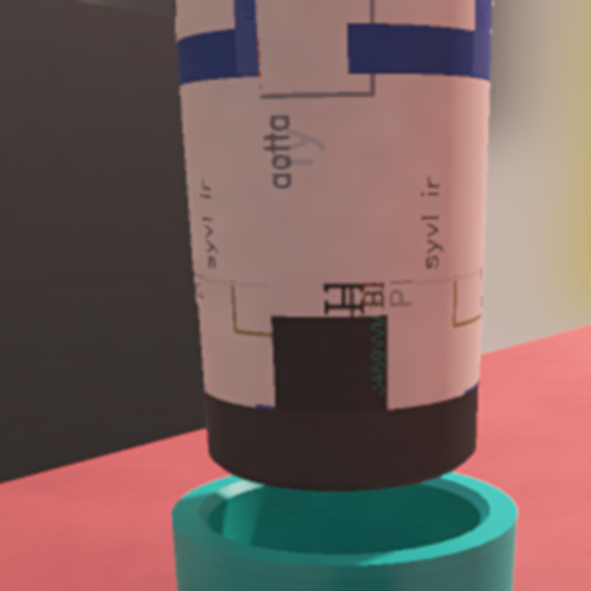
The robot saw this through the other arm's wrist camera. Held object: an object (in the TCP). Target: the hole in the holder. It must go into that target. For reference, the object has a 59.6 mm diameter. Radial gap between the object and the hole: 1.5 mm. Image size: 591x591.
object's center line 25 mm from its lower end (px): [340, 339]
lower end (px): [342, 453]
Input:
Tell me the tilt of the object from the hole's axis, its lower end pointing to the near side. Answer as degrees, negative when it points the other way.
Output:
-2
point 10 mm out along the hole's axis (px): [344, 462]
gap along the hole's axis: 13 mm
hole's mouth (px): [344, 505]
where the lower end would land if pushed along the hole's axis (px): [343, 507]
